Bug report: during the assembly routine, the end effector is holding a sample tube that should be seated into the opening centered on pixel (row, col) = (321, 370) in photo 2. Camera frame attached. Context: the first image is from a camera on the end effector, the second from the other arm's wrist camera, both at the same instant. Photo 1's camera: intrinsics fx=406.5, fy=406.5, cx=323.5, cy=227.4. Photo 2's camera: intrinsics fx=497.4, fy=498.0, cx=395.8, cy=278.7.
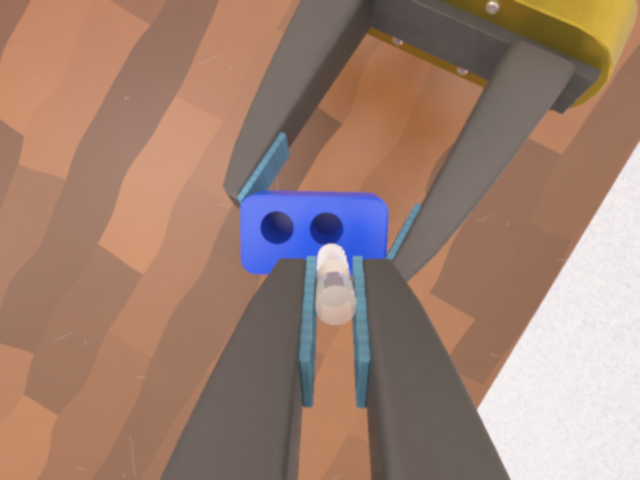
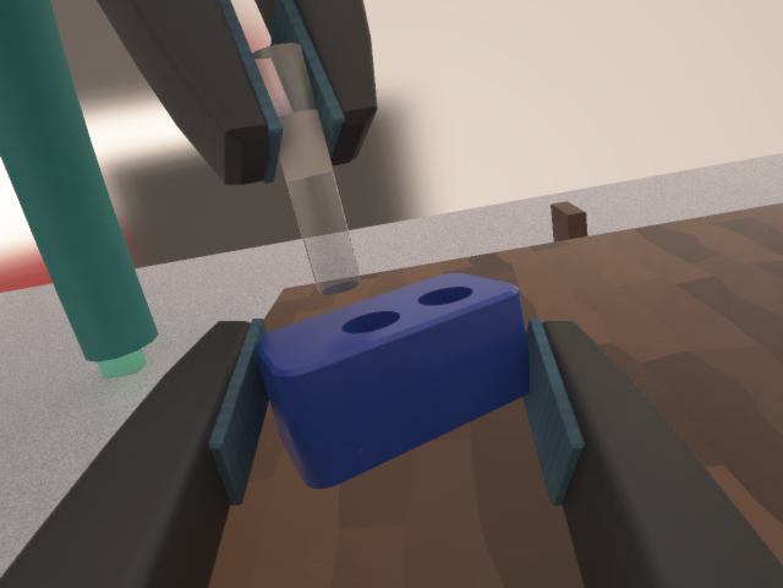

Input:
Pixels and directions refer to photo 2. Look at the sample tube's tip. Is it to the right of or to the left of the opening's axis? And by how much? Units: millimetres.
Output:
4 mm left
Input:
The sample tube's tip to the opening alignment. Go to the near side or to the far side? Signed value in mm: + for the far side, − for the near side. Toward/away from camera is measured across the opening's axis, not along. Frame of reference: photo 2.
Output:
-7
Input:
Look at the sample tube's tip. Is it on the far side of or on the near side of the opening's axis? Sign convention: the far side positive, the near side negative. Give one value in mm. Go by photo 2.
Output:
+7
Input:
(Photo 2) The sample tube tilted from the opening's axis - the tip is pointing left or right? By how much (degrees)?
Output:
1.5° right
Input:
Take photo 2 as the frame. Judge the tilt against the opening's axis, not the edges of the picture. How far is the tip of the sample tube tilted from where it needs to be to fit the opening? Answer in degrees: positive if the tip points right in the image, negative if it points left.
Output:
+1.5°
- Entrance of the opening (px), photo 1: (326, 229)
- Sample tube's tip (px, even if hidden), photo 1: (331, 256)
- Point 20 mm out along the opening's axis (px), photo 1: (325, 240)
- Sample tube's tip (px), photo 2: (340, 288)
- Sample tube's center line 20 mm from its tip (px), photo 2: (313, 190)
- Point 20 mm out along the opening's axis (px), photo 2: (347, 219)
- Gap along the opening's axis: 6 mm
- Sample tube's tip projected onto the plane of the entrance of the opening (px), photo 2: (347, 316)
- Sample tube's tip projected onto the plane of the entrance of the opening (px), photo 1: (331, 252)
